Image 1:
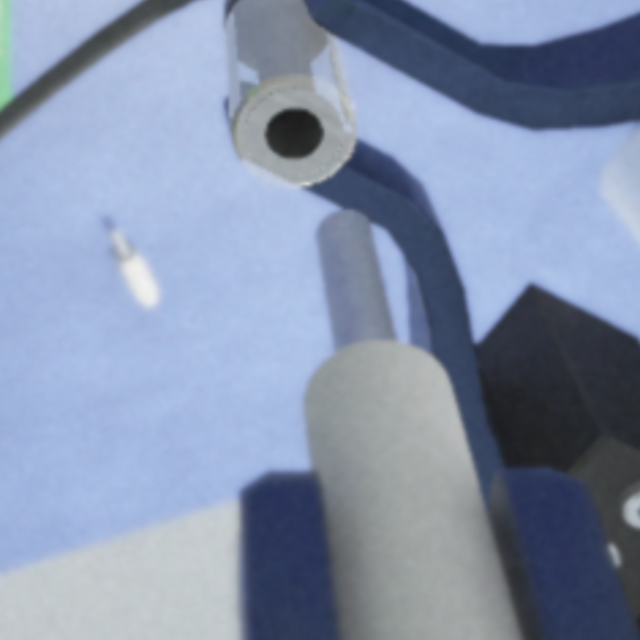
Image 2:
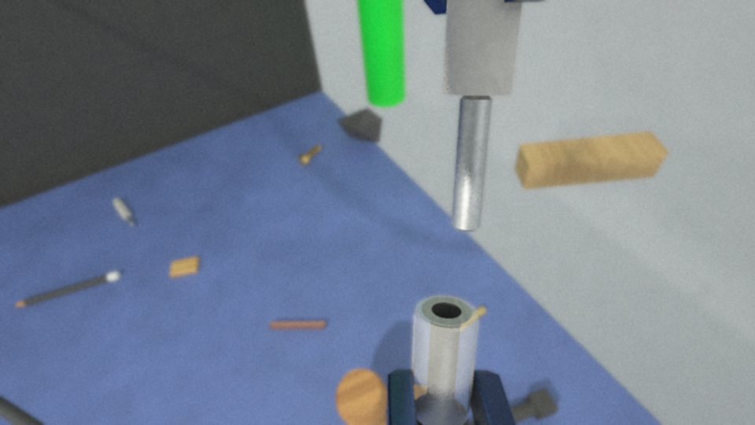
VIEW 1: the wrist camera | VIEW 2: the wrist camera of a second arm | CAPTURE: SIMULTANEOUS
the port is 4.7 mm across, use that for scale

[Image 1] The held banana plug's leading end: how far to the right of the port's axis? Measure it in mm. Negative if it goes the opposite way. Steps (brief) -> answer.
Tip at (343, 229), port at (294, 133)
Gap along the axis ≈ 14.4 mm
Pushed straight in, it lands at (323, 130)
Its miss has a component of 29.3 px to the right
Scale that way ≈ 12.71 px/mm
Offset = 29.3 / 12.71 = 2.3 mm
=> 2.3
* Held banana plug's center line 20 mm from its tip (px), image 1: (381, 425)
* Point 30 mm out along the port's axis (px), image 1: (332, 378)
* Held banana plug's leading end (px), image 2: (465, 228)
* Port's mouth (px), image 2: (446, 310)
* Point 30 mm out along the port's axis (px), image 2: (460, 112)
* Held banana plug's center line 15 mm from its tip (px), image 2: (474, 118)
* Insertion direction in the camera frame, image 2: [0.00, 0.94, 0.33]
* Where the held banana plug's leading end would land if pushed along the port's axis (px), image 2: (457, 317)
